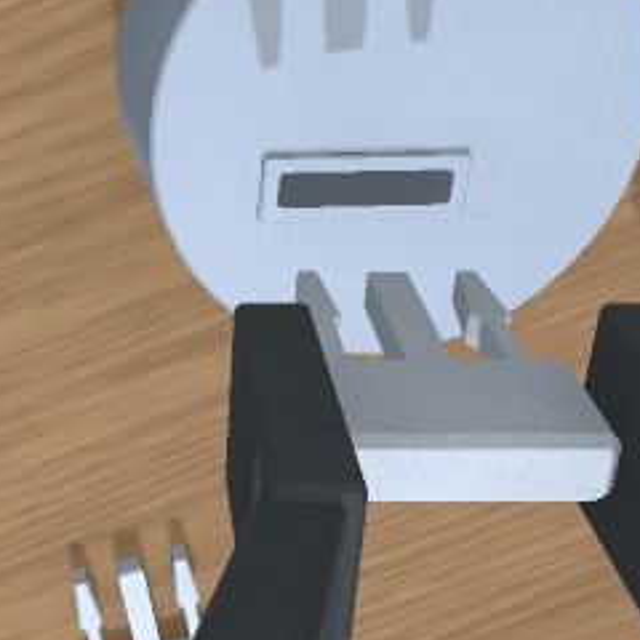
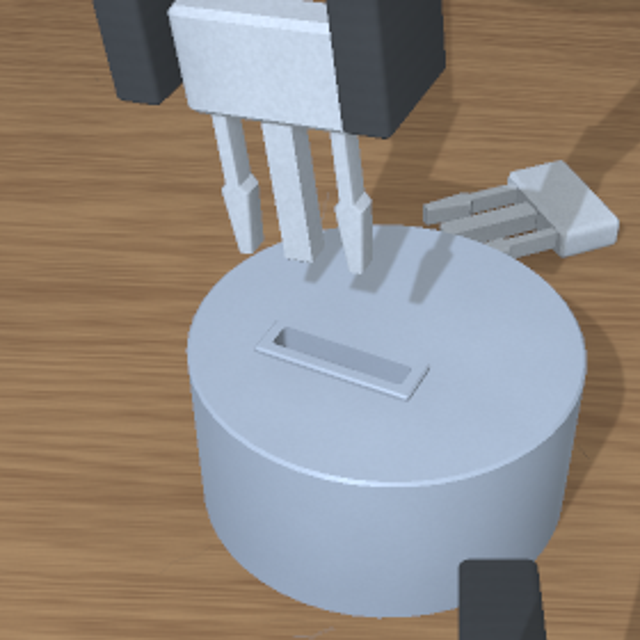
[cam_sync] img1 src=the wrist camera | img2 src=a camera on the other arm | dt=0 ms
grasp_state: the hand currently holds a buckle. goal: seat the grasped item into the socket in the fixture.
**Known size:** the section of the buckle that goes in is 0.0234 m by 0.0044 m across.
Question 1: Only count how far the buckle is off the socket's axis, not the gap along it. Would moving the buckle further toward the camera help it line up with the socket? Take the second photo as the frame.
No
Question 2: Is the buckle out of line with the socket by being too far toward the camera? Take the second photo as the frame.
Yes
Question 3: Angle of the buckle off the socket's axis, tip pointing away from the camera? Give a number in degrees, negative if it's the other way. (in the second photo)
-3
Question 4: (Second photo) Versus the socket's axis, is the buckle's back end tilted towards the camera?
No
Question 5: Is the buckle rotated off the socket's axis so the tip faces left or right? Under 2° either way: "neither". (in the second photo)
Right
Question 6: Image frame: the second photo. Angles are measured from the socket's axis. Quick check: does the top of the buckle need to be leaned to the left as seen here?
No.
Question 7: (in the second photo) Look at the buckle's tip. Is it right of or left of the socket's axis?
Left
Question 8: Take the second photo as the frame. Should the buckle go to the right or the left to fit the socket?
It should go to the right.
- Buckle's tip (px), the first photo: [384, 287]
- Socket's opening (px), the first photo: [366, 188]
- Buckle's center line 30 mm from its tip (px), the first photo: [446, 423]
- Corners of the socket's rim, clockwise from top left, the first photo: [280, 172], [455, 169], [449, 204], [276, 208]
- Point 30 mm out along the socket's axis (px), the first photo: [450, 287]
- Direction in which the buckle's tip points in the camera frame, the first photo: [0.00, -0.46, 0.89]
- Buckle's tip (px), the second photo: [305, 255]
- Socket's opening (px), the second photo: [341, 355]
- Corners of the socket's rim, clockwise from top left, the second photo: [285, 325], [413, 367], [400, 385], [271, 342]
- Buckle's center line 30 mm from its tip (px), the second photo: [274, 67]
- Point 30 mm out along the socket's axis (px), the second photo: [340, 201]
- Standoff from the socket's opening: 21 mm
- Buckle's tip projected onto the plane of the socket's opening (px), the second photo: [309, 361]
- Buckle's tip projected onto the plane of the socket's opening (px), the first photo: [332, 217]
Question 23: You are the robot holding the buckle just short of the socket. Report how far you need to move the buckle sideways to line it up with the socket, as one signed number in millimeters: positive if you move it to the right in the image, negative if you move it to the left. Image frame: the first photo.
+4 mm
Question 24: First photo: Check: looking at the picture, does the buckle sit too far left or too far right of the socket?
Too far left
